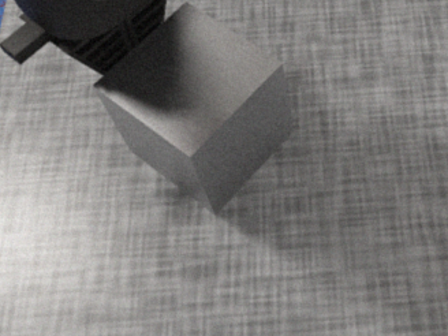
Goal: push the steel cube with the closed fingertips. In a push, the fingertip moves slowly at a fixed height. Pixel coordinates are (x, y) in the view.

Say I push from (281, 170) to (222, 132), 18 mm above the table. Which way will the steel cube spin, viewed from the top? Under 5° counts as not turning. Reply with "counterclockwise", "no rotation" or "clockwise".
no rotation
